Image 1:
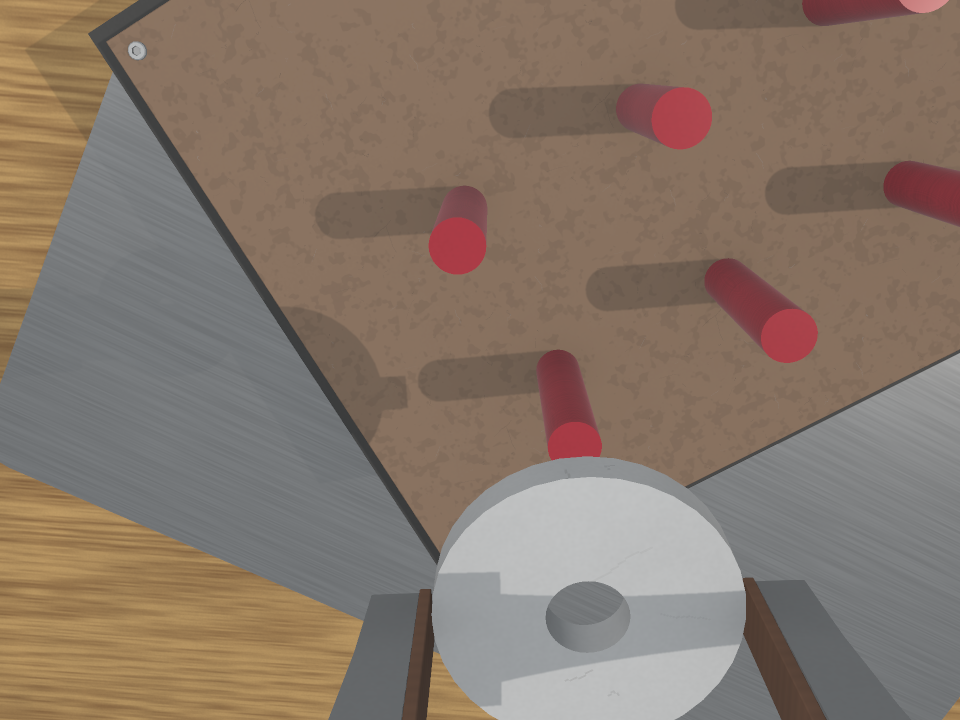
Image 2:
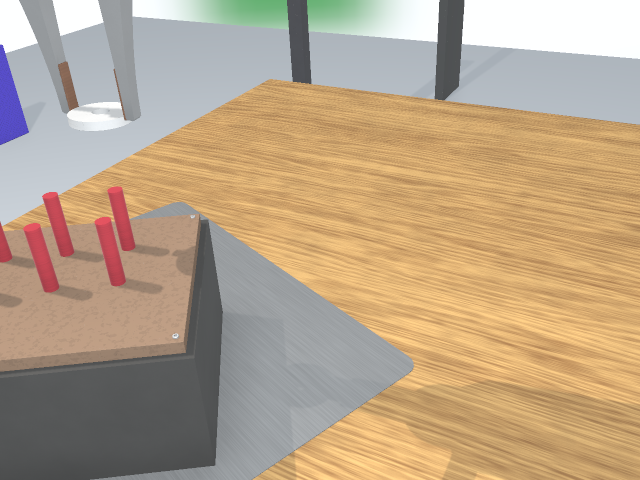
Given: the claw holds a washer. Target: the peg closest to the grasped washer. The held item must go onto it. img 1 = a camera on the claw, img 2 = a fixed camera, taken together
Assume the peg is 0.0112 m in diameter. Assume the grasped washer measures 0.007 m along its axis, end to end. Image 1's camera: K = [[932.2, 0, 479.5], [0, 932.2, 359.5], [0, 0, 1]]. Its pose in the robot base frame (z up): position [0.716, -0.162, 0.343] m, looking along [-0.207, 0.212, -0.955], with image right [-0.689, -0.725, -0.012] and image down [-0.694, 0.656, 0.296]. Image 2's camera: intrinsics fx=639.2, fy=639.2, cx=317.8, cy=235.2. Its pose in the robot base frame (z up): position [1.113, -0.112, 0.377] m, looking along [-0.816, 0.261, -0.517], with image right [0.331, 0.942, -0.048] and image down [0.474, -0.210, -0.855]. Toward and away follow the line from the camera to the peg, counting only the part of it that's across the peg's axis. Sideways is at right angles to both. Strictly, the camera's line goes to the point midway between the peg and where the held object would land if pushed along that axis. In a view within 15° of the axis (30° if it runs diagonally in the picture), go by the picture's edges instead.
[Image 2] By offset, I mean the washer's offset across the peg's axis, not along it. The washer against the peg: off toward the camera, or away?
toward the camera
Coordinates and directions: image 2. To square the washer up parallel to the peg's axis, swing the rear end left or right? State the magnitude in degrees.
Left, 3°
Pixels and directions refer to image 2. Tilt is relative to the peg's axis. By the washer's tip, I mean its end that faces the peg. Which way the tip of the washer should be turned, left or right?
It should be turned to the right.
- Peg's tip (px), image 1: x=574, y=447
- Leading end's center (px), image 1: x=584, y=591
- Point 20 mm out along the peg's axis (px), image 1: x=584, y=488
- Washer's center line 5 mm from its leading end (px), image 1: x=587, y=610
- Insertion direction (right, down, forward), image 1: [0.01, -0.30, 0.95]
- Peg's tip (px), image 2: x=114, y=189
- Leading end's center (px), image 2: x=102, y=120
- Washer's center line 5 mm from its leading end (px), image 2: x=100, y=113
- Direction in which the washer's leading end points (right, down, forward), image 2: [0.01, 0.87, 0.49]
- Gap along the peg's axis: 55.5 mm
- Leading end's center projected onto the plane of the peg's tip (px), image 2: x=118, y=190
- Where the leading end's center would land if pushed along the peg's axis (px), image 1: x=558, y=448
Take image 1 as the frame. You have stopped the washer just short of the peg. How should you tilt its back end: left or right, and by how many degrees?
Right, 2°
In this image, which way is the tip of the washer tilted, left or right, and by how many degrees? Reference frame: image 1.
Right, 2 degrees
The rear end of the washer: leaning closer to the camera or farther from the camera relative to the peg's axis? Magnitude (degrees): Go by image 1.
Farther, 2°
